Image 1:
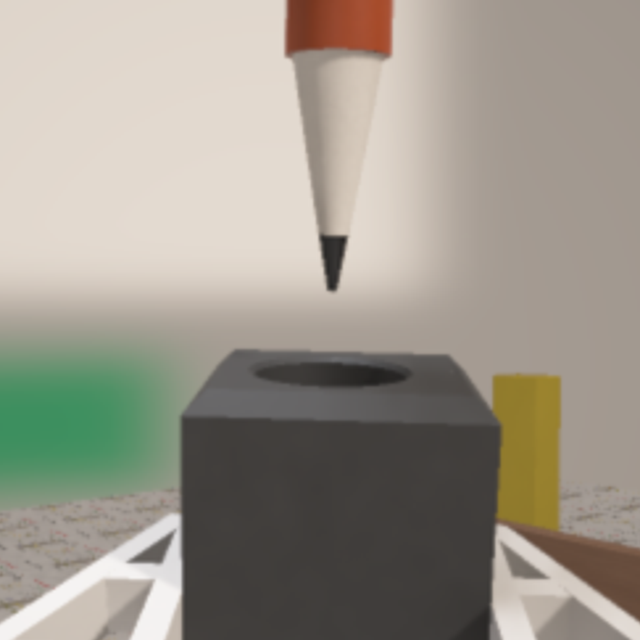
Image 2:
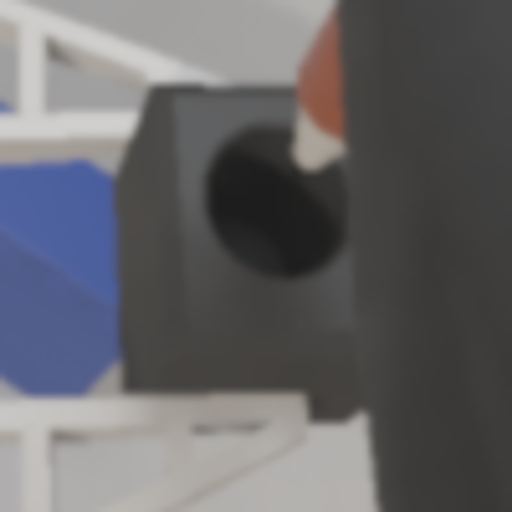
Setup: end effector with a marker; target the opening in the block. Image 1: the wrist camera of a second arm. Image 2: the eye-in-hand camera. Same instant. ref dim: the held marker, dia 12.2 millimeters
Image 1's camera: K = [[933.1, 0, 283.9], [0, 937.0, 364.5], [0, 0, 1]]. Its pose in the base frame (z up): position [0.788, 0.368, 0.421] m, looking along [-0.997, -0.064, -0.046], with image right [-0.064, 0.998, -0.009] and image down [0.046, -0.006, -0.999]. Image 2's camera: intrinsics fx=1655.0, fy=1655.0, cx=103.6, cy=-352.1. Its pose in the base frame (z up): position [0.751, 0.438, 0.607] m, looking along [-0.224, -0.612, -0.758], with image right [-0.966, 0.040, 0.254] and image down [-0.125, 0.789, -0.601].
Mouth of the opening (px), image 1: [330, 370]
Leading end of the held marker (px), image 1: [332, 291]
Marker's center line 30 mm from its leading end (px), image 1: [338, 26]
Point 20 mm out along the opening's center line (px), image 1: [334, 202]
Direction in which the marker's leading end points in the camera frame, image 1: [-0.02, 0.98, 0.18]
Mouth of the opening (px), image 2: [280, 198]
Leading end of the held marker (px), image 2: [297, 172]
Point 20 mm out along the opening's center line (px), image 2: [317, 142]
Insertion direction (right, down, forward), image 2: [-0.12, 0.59, 0.80]
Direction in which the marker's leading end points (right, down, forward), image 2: [-0.12, 0.59, 0.80]
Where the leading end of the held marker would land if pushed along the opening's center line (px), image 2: [280, 198]
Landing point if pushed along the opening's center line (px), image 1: [330, 370]
